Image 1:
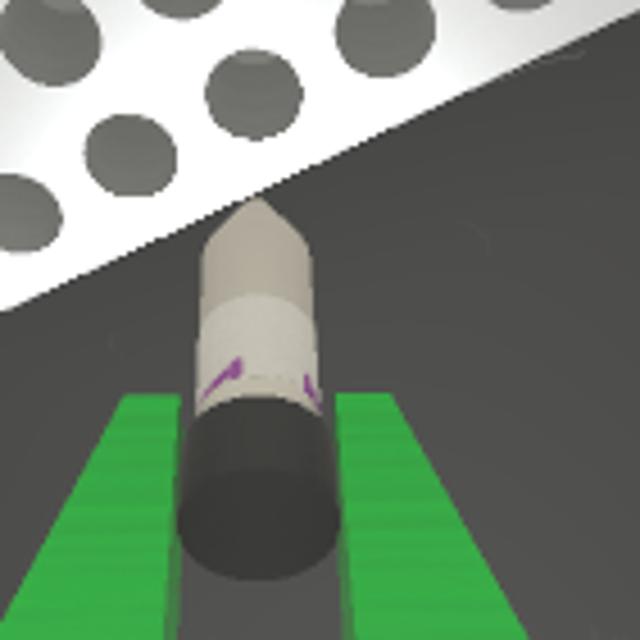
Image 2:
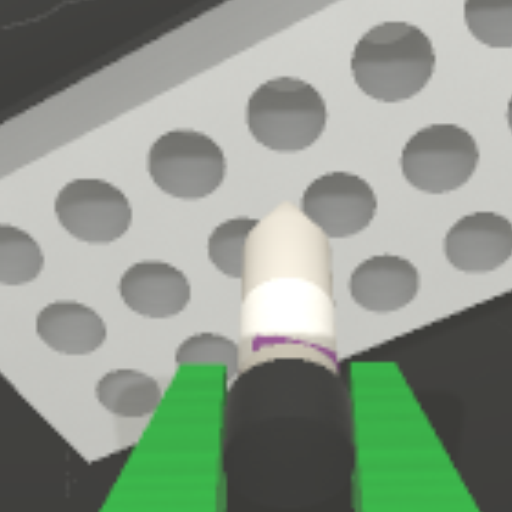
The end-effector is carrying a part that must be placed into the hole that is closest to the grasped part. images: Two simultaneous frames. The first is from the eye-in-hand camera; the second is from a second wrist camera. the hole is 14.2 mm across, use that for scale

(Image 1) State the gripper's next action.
It's lined up and straight, so push it straight in.

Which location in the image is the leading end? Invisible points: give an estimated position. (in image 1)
[256, 209]

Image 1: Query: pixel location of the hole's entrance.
[254, 96]

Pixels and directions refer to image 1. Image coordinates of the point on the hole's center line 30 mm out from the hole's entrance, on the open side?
[255, 211]

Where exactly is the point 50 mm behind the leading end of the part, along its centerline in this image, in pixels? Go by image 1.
[258, 492]

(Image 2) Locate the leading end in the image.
[286, 210]

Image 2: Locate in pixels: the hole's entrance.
[286, 115]

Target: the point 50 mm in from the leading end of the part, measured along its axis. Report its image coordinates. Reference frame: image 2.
[288, 436]

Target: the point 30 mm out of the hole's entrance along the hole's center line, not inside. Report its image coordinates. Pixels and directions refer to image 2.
[287, 207]

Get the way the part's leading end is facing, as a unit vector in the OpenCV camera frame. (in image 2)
[-0.03, -0.69, 0.72]

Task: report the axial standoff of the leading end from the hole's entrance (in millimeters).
30.3 mm

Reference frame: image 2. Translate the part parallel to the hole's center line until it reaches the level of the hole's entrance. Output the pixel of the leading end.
[285, 117]

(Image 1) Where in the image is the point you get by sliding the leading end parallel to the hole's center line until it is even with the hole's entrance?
[254, 93]
